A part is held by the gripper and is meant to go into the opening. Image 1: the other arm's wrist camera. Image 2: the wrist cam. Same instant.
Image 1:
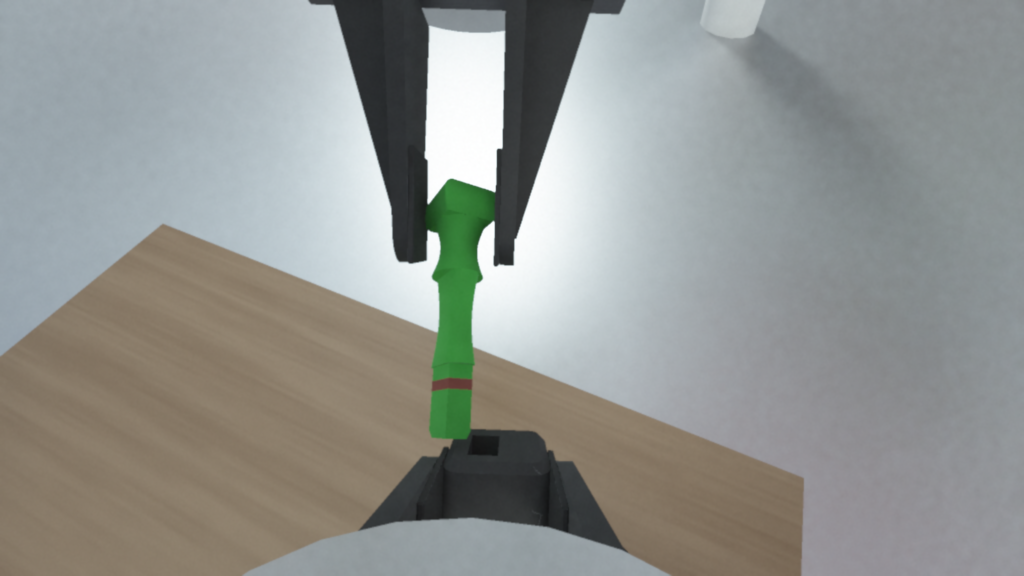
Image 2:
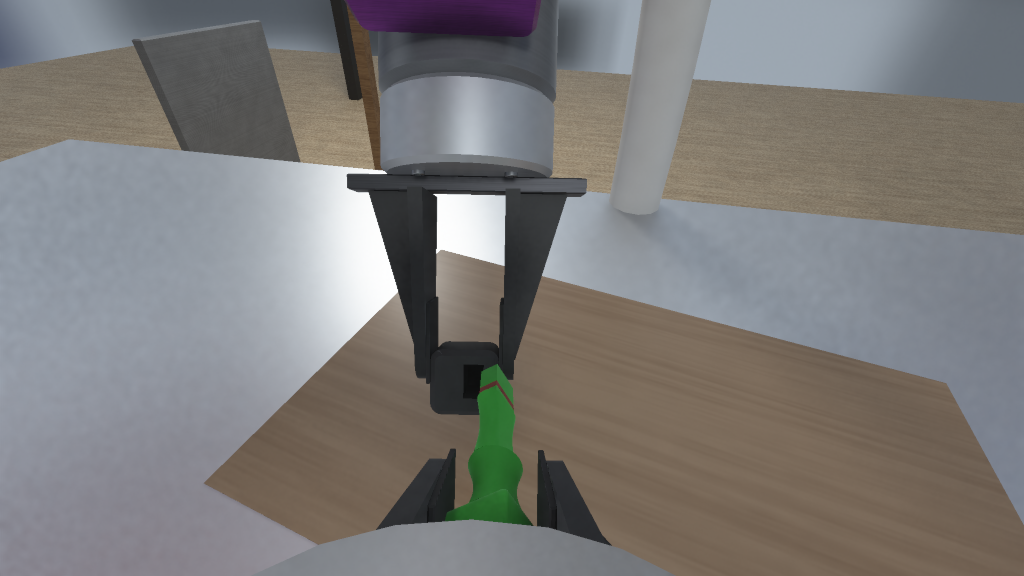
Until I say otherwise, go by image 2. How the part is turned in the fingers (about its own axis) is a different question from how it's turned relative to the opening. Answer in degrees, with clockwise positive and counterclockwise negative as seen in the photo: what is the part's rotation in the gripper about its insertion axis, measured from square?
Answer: -30°
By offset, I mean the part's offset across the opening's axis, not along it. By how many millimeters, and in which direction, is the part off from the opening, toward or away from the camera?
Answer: 4.4 mm toward the camera
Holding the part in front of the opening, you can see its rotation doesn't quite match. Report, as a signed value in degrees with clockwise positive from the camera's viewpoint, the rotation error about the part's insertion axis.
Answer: -30 degrees
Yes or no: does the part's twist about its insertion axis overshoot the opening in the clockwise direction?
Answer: No
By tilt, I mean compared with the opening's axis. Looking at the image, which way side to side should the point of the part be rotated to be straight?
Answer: Right
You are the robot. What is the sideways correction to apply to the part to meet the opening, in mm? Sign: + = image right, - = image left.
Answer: -8.7 mm
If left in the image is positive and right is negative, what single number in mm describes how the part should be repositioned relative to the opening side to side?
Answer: +8.7 mm
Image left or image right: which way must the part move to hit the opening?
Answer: Image left
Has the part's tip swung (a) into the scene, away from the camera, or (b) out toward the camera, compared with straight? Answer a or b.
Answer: b
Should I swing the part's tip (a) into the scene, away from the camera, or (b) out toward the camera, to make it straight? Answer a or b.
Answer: a
